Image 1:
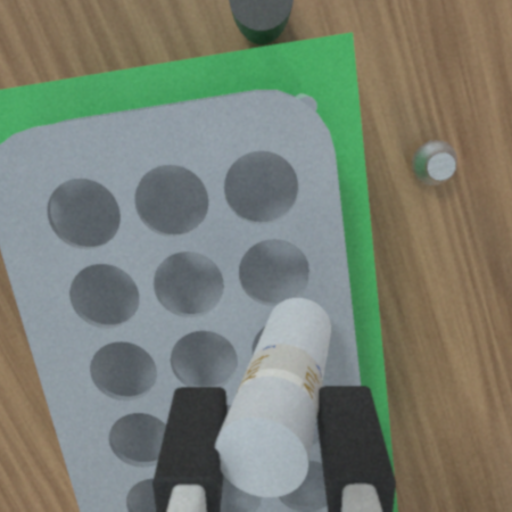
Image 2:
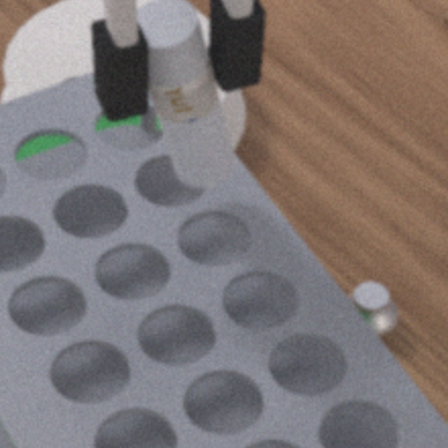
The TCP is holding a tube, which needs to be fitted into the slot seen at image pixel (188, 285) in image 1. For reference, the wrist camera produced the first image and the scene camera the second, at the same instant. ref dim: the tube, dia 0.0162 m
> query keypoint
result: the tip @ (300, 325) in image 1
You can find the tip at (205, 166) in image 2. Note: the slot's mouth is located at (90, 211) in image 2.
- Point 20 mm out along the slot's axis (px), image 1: (177, 315)
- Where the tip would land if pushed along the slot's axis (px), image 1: (297, 305)
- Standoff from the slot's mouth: 12.1 mm
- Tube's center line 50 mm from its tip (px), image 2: (164, 25)
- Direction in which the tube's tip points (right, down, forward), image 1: [0.21, -0.29, 0.93]
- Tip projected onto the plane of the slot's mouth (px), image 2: (206, 199)
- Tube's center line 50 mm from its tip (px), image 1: (261, 454)
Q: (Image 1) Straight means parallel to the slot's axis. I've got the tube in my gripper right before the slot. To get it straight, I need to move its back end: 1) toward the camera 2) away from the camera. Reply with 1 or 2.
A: 1
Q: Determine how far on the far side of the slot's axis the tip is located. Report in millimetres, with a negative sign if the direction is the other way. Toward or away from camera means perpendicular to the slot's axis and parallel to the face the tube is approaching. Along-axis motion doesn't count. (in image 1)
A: 3.4
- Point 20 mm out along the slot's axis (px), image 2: (84, 155)
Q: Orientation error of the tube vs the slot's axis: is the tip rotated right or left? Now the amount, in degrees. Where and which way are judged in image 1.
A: Right, 11°
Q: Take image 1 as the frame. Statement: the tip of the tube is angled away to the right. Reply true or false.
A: true
